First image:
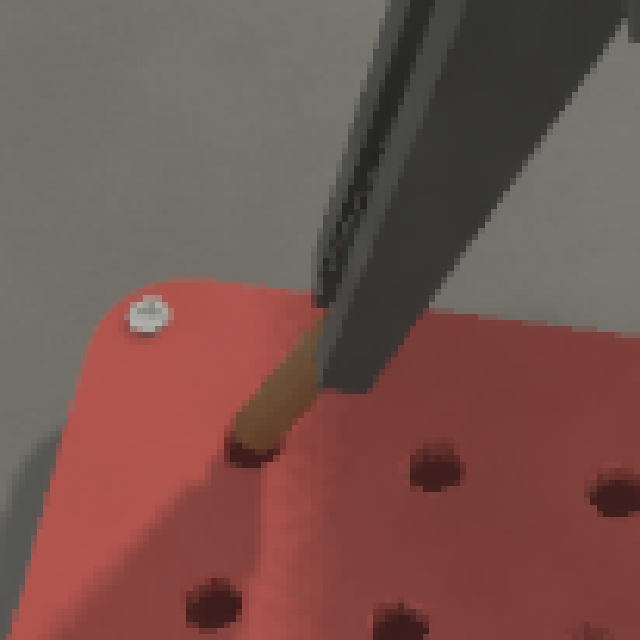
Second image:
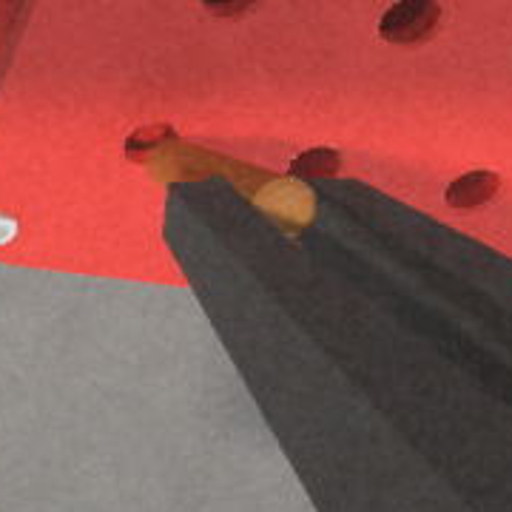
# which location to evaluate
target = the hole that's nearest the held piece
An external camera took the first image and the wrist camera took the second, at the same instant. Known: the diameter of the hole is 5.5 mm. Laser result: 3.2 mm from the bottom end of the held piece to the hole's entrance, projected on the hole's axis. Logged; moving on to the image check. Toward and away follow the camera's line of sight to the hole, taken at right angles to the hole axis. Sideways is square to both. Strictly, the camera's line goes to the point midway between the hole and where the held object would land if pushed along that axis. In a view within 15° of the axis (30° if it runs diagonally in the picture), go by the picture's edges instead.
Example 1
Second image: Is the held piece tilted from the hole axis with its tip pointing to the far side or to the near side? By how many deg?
far side, 27°
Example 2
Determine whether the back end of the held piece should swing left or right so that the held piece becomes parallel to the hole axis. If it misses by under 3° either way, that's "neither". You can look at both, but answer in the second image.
left
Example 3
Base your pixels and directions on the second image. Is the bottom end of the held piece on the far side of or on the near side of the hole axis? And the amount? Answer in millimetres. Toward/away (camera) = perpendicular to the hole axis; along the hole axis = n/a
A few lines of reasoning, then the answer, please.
The second image: tip at [169, 162], hole at [152, 146]
The first image: tip at [253, 432], hole at [252, 442]
Let g be the gap along the axis, d the offset away from the second image's camera, and s the offset to the right in the second image
s ≈ 0.8 mm
In the second image it looks 2.1 mm out along the axis: 0.67 g + 0.74 d = 2.1
In the first image it looks 0.3 mm across the axis (right is positive): -0.94 d + 0.35 s = 0.3
Solving: g = 3.2 mm, d = 0.0 mm
Answer: 0.0 mm
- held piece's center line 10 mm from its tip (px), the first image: [296, 383]
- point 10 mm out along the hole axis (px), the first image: [241, 391]
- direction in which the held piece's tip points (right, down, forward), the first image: [-0.53, 0.47, 0.71]
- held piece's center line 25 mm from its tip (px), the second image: [274, 204]
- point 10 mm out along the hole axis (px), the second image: [182, 209]
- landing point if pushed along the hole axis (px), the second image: [160, 143]
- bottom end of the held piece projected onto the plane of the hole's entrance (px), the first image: [256, 448]
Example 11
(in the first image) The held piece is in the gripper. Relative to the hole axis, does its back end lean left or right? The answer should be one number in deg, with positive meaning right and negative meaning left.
30
